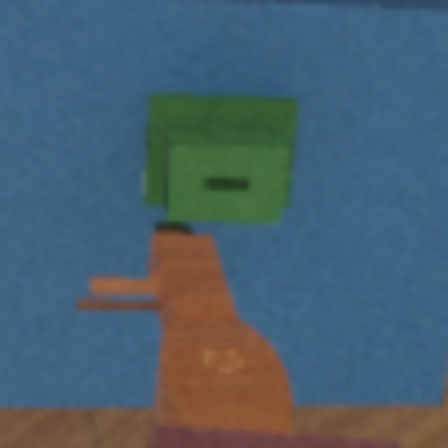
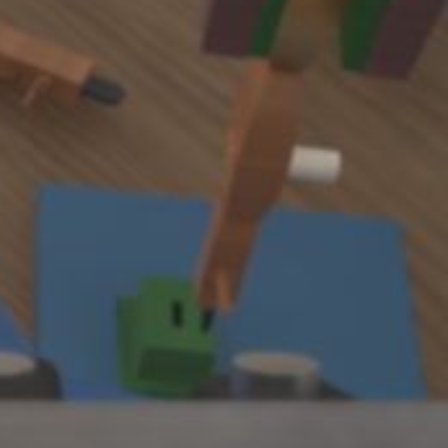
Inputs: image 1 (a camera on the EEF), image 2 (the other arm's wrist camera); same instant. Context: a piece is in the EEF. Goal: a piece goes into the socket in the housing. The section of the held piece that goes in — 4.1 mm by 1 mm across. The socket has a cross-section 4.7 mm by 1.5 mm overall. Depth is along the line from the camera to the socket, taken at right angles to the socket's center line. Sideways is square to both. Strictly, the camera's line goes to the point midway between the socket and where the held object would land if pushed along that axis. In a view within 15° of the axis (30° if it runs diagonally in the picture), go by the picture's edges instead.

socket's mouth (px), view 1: (227, 185)
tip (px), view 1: (171, 224)
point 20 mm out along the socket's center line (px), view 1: (245, 278)
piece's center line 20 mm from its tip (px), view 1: (200, 324)
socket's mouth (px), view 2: (178, 313)
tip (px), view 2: (203, 325)
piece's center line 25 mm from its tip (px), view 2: (245, 188)
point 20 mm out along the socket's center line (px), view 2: (209, 216)
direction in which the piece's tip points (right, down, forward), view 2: [-0.07, 0.72, 0.69]
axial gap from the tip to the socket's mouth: 6 mm
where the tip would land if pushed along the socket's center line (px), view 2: (194, 351)
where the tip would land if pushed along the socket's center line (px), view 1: (167, 199)

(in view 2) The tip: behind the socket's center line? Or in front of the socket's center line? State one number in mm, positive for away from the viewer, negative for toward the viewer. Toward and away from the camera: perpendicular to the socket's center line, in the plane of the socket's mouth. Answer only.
-6

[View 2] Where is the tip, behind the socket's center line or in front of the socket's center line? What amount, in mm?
6 mm in front

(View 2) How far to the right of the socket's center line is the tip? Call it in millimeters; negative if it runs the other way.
4

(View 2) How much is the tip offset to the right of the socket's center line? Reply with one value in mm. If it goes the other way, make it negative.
4

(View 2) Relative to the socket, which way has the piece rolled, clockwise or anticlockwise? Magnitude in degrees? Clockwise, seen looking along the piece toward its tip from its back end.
2.9° clockwise

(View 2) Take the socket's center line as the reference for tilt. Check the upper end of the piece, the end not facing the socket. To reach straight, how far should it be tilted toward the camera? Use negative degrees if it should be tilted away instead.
4.4°

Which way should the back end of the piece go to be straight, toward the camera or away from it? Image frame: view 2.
Toward the camera, by 4.4°.

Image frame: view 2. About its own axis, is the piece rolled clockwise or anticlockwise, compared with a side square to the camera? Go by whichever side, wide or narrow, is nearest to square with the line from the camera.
anticlockwise

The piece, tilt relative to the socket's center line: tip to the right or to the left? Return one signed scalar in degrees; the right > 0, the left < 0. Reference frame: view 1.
-4.4

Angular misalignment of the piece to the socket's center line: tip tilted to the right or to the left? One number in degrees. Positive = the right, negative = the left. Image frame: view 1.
-4.4
